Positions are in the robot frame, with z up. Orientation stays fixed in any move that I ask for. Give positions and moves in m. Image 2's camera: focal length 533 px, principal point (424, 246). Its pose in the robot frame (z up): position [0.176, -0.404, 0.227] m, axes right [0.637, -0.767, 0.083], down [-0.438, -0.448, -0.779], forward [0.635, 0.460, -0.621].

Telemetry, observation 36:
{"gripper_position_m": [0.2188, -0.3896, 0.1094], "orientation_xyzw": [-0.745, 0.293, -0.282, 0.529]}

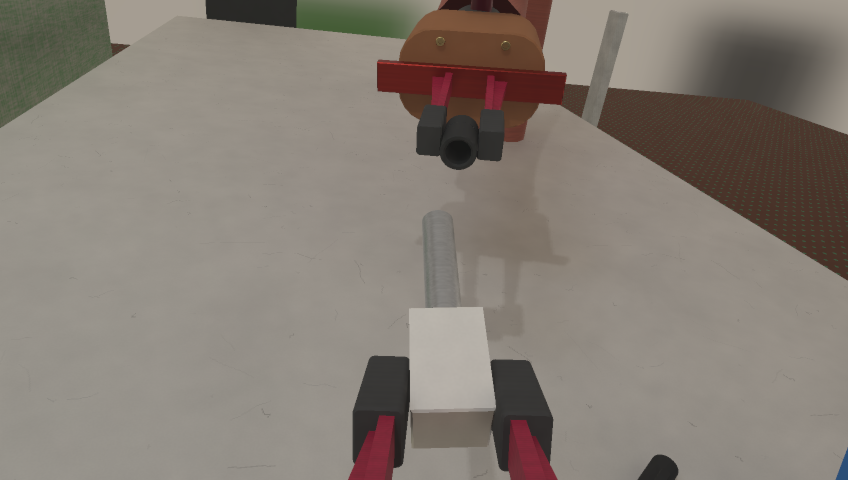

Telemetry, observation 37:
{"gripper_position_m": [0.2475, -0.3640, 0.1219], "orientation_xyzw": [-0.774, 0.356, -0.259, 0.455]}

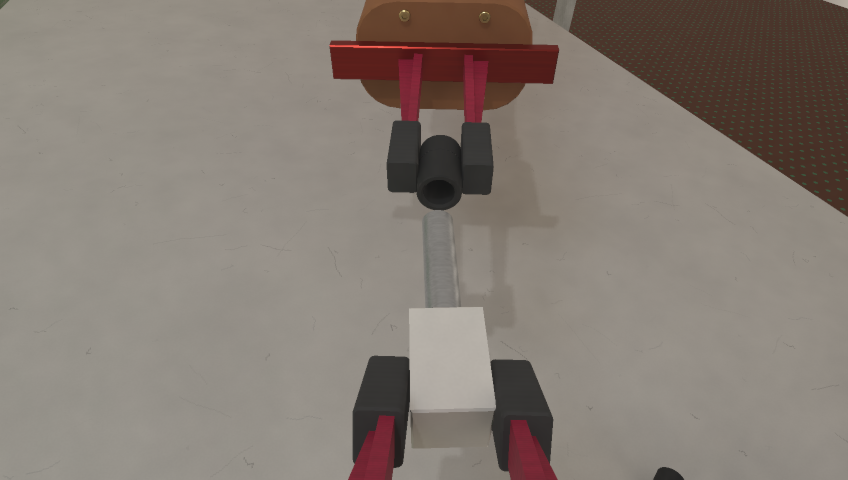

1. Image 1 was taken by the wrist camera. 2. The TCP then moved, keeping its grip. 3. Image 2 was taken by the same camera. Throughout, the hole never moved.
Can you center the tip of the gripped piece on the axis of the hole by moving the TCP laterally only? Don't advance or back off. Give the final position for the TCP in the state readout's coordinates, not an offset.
[0.2474, -0.3642, 0.1235]

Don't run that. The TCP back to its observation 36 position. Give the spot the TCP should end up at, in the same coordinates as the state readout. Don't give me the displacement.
[0.2188, -0.3896, 0.1094]

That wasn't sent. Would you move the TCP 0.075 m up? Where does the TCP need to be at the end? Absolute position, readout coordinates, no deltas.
[0.2475, -0.3640, 0.1969]
